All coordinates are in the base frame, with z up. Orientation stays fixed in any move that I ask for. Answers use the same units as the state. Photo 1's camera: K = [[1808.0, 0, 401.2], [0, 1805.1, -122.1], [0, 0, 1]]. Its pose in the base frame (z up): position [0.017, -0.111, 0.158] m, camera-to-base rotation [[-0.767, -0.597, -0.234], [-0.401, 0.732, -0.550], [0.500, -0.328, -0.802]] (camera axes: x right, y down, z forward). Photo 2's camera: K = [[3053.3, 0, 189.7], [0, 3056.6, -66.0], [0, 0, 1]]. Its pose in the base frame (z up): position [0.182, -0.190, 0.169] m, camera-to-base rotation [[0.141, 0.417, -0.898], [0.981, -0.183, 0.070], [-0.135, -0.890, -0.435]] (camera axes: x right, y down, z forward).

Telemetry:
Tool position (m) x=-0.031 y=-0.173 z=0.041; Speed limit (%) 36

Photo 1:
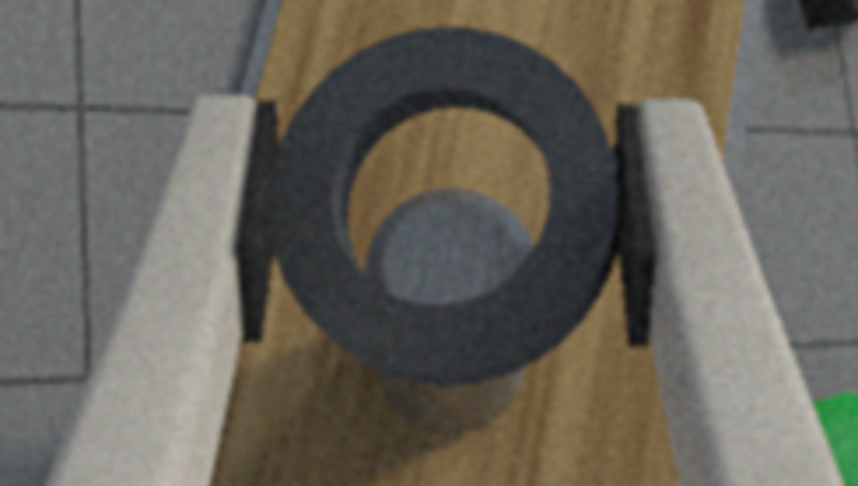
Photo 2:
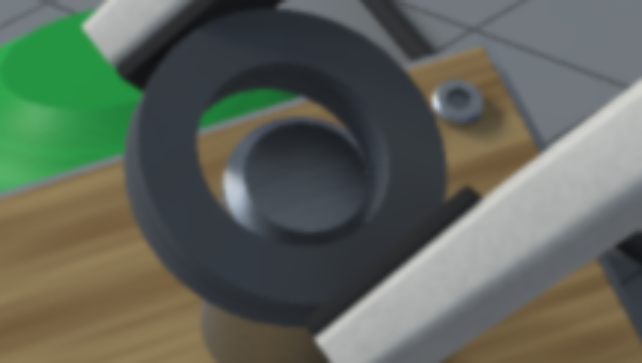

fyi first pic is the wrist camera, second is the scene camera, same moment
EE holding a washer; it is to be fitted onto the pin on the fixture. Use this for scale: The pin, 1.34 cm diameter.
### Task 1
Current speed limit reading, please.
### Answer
36%
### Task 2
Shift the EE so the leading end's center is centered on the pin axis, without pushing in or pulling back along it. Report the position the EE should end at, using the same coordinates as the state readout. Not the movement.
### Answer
x=-0.032 y=-0.170 z=0.041
